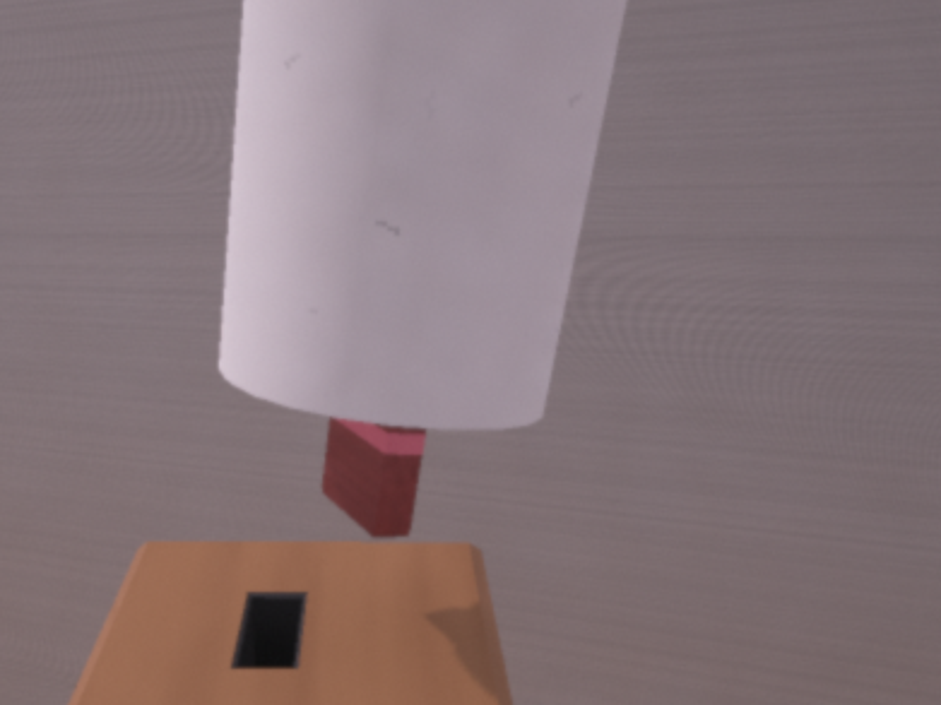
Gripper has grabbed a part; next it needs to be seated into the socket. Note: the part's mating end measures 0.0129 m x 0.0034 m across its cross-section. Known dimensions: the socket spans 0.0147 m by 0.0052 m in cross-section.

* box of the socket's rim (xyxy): [235, 593, 303, 666]
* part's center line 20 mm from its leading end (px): (394, 277)
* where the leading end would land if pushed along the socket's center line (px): (362, 623)

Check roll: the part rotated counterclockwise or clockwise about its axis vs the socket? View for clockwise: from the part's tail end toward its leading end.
counterclockwise
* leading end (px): (363, 514)
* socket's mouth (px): (271, 627)

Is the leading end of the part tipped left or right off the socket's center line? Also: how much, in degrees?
7 deg left

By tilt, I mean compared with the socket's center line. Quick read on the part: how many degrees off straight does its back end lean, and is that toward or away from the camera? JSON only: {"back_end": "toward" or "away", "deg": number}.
{"back_end": "away", "deg": 5}
